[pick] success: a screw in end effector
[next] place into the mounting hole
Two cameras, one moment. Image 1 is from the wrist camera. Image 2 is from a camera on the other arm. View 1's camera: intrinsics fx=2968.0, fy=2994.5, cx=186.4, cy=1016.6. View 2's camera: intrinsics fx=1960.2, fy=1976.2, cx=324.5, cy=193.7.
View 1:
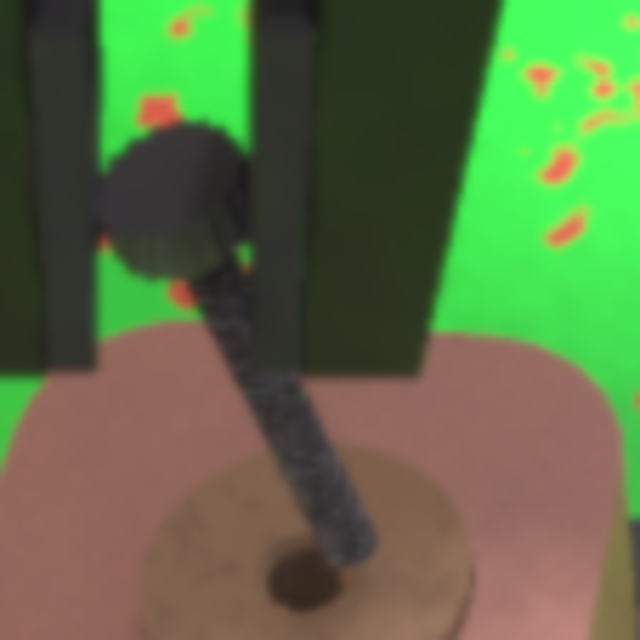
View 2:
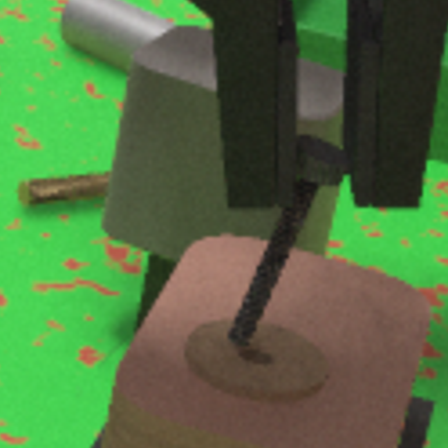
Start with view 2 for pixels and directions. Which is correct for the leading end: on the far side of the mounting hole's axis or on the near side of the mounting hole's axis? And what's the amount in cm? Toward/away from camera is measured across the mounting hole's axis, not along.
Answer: Near side, 0.04 cm
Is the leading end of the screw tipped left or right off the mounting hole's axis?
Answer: Left
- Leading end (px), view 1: x=352, y=548
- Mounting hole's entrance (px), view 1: x=303, y=573
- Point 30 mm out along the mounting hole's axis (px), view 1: x=204, y=130
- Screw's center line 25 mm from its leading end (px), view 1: x=177, y=201
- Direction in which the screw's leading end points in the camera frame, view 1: [0.36, 0.49, 0.80]
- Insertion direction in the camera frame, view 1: [0.18, 0.51, 0.84]
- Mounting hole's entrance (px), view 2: x=257, y=354
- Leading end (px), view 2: x=237, y=340
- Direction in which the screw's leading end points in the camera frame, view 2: [-0.39, 0.85, 0.36]
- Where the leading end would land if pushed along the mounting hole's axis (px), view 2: x=235, y=350
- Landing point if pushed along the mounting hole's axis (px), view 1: x=355, y=566
